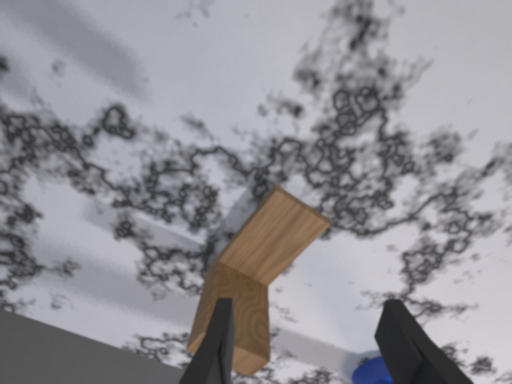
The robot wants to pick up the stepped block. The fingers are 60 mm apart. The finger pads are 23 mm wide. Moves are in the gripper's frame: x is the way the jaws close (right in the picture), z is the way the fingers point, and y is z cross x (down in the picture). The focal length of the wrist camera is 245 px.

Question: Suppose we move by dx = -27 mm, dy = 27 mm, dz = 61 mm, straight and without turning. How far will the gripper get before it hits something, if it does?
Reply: All the way

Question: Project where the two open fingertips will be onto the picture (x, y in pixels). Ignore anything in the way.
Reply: (205, 263) and (292, 264)

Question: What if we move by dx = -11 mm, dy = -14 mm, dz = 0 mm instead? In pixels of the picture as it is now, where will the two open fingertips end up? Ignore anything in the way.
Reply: (204, 292) and (357, 294)

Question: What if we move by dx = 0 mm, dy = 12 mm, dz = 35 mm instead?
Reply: (241, 274) and (347, 275)

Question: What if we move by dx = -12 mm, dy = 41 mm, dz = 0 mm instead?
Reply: (213, 371) and (335, 373)

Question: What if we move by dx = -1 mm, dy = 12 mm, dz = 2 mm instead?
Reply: (232, 330) and (367, 331)

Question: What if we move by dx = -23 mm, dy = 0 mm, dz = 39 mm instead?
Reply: (200, 253) and (307, 254)

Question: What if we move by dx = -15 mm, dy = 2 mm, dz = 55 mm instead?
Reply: (218, 238) and (315, 238)

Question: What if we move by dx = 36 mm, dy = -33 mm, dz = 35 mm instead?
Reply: (311, 207) and (438, 207)

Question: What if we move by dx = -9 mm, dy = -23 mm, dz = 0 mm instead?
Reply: (206, 275) and (367, 276)
